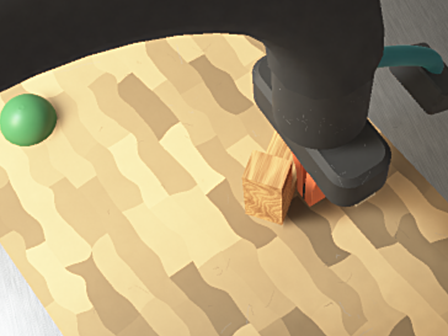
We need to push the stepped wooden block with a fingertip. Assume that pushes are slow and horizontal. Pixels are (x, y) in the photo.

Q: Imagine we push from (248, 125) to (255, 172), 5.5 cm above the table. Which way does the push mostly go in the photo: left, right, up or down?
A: down

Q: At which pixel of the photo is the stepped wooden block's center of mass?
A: (274, 177)

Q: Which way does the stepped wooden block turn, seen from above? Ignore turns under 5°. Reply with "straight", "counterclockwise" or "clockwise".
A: counterclockwise
